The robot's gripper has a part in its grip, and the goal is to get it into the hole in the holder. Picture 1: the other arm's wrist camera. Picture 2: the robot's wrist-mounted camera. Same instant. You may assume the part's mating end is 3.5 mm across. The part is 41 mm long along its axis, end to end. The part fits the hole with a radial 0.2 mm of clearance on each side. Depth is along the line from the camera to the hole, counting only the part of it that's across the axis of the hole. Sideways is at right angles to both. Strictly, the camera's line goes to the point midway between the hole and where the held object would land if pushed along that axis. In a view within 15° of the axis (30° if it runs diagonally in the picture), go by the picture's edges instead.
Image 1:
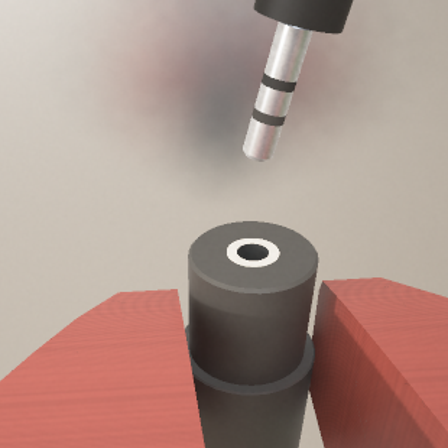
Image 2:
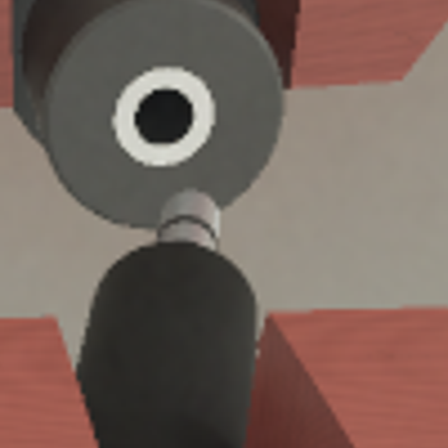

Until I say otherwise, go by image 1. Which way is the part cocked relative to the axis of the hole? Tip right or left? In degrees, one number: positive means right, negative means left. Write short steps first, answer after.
Tip at (256, 157)
10 mm back along its center line: (284, 62)
If it were straight, that would be at (263, 61)
The difference has a component of 22.0 px right
At about 10.0 px/mm, that's 22.0 / 10.0 = 2.2 mm
Its tail end leans asin(2.2 / 10) = 13° that way, so its tip points left
So: -13
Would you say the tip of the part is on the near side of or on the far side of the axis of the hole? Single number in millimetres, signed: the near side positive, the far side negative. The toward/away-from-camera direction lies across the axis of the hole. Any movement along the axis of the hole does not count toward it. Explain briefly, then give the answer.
Image 1: tip at (256, 157), hole at (252, 252)
Image 2: tip at (190, 214), hole at (164, 117)
Let g be the gap along the axis, d the offset away from image 1's camera, and s the offset to the right in image 1
s ≈ -0.4 mm
In image 1 it looks 10.5 mm out along the axis: 0.84 g + 0.54 d = 10.5
In image 2 it looks -1.1 mm across the axis (right is positive): -0.6 d - 0.8 s = -1.1
Solving: g = 11.0 mm, d = 2.4 mm
So: -2.4
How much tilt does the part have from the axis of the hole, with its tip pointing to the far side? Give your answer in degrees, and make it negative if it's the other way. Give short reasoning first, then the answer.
If it were straight, the part would be seen about 66° from end-on
It's seen about 71° from end-on
Its tail end leans 71 - 66 = 5° to the far side, so its tip points to the near side
So: -5
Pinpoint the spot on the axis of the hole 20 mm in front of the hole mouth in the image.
(265, 79)
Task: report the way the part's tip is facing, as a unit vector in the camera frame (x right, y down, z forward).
[-0.20, 0.76, 0.62]
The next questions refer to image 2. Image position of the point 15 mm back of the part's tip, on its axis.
(172, 326)
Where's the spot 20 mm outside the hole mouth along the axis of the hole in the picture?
(221, 234)
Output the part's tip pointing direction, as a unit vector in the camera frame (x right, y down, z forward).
[0.17, -0.54, 0.82]
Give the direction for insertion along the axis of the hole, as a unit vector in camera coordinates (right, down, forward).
[-0.06, -0.52, 0.85]
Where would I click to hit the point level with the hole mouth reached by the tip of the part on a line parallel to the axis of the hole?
(162, 152)
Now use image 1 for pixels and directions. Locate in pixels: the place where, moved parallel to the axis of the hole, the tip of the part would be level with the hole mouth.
(250, 241)
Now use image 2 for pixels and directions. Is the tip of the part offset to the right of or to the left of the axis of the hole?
left
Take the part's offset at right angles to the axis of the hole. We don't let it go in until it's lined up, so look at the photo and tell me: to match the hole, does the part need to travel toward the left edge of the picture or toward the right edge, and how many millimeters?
Toward the right edge, 1.1 mm
